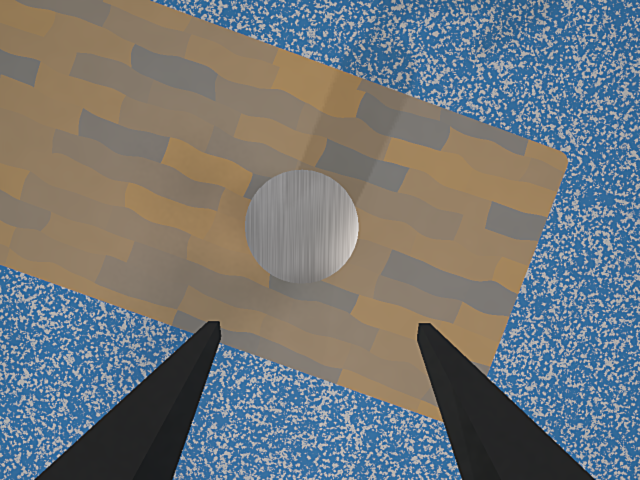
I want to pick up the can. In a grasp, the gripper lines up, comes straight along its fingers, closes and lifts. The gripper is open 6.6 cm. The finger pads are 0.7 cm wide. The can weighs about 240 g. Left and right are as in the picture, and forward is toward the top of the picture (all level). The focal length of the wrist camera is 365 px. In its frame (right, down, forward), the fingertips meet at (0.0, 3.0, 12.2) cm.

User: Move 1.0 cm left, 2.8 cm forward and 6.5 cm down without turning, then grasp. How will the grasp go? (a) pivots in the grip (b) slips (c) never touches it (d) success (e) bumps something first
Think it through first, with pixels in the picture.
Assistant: Open fingertips: (235, 238) and (364, 240)
Their height above the table: 11.8 cm
Way in: clear.
The fingers overlap it by 1.9 cm from their tips.
Width at the pads: 5.1 cm
Once gripped, the pads press on it about 5° from head-on.
Weight: about 240 g
Center of mass: (306, 226)
The pads can hold that.
Answer: d
